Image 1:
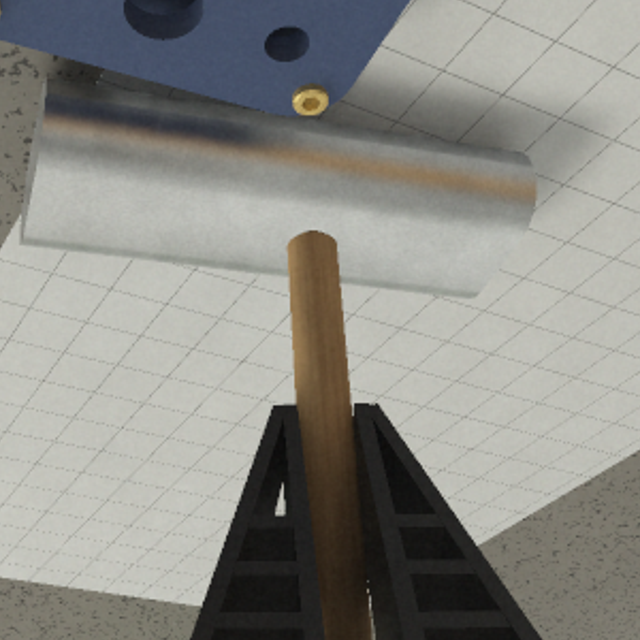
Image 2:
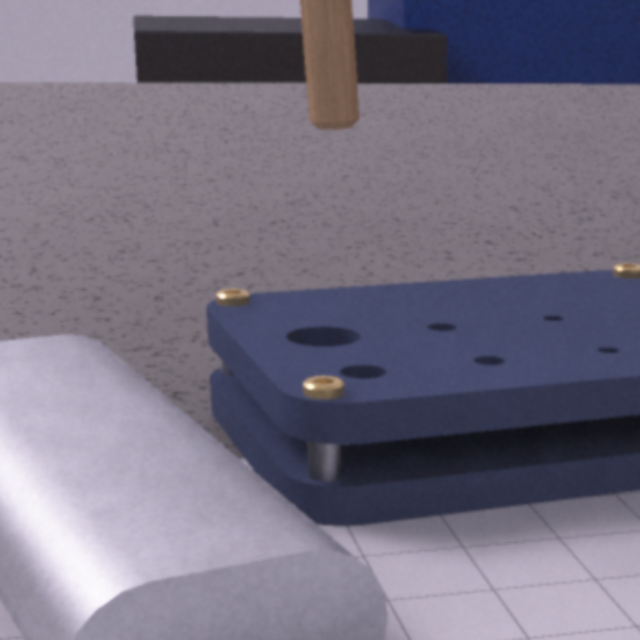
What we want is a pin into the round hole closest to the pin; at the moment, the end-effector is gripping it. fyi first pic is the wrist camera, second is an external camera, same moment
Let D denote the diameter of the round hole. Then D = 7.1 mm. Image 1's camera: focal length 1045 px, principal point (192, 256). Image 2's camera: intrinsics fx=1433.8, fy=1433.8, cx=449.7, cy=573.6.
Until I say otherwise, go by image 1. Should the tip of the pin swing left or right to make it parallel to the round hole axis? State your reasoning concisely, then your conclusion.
Tip at (311, 240)
50 mm back along its center line: (338, 604)
If it were straight, that would be at (364, 597)
The difference has a component of 27.9 px left
At about 9.25 px/mm, that's 27.9 / 9.25 = 3.0 mm
Its back end leans asin(3.0 / 50) = 3° that way, so its tip points right
So: left
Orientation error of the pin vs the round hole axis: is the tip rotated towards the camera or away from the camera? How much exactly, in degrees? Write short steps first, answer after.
Tip at (311, 240)
50 mm back along its center line: (338, 604)
If it were straight, that would be at (364, 597)
The difference has a component of 5.3 px away from the camera
At about 3.31 px/mm, that's 5.3 / 3.31 = 1.6 mm
Its back end leans asin(1.6 / 50) = 2° that way, so its tip points towards the camera
So: towards, 2°
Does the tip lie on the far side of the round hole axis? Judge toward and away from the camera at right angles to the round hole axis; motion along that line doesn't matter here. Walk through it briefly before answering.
Image 1: tip at (311, 240), round hole at (287, 44)
Image 2: tip at (335, 127), round hole at (363, 371)
Let g be the gap along the axis, d the offset away from image 1's camera, and s the offset to the right in image 1
s ≈ -0.7 mm
In image 1 it looks 26.8 mm out along the axis: 0.65 g + 0.76 d = 26.8
In image 2 it looks 32.9 mm out along the axis: 0.96 g - 0.22 d - 0.18 s = 32.9
Solving: g = 35.3 mm, d = 5.1 mm
So: yes
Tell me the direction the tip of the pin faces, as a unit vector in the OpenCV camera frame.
[0.01, -0.81, 0.59]
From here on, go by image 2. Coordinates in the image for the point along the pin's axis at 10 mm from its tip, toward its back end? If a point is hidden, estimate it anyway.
(329, 49)
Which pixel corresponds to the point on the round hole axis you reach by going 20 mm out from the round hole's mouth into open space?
(362, 236)
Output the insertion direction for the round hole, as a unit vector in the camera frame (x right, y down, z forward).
[-0.02, 0.91, 0.42]
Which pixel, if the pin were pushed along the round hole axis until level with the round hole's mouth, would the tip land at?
(337, 378)
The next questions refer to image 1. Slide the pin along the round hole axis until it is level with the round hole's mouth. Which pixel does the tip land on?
(286, 69)
